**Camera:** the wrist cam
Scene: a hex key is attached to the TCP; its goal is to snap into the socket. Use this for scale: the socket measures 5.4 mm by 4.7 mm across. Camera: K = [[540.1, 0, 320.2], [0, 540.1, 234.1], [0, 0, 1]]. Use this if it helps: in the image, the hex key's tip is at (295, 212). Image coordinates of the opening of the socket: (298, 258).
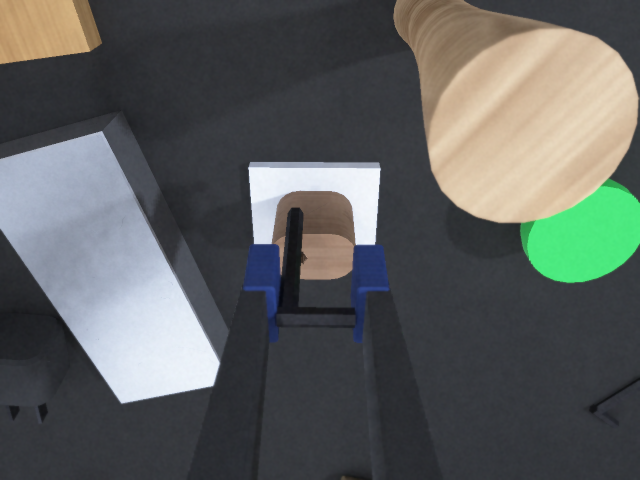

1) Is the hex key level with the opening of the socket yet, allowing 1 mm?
no
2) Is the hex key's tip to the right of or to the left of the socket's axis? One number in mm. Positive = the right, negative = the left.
-2.0
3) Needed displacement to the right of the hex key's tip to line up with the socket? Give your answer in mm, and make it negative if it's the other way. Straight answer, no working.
+2.0
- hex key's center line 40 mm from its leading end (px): (288, 301)
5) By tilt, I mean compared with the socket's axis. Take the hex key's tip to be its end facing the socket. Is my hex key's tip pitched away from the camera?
No.
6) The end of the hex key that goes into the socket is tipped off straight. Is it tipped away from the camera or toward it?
toward
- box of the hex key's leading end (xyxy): [288, 206, 303, 218]
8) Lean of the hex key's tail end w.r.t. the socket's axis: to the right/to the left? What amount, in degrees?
0°
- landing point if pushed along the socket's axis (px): (296, 203)
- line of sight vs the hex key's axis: 33°
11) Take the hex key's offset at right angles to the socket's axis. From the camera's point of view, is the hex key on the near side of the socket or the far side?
The near side.
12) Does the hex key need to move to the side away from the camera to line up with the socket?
Yes
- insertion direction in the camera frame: [0.00, -0.53, 0.84]
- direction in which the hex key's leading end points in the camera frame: [0.00, -0.57, 0.82]
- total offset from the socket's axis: 21.0 mm
